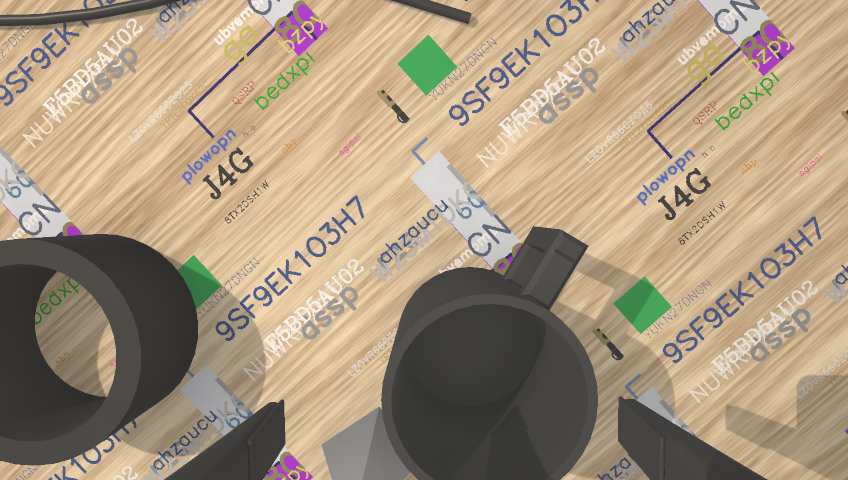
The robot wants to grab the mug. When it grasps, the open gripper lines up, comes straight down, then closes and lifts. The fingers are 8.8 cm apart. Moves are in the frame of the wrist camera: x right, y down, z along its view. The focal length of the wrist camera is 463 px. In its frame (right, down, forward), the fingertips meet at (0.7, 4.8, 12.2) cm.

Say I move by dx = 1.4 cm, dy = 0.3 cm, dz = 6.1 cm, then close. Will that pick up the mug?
Yes

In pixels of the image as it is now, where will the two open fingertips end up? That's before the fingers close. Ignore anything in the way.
(366, 368) and (589, 366)
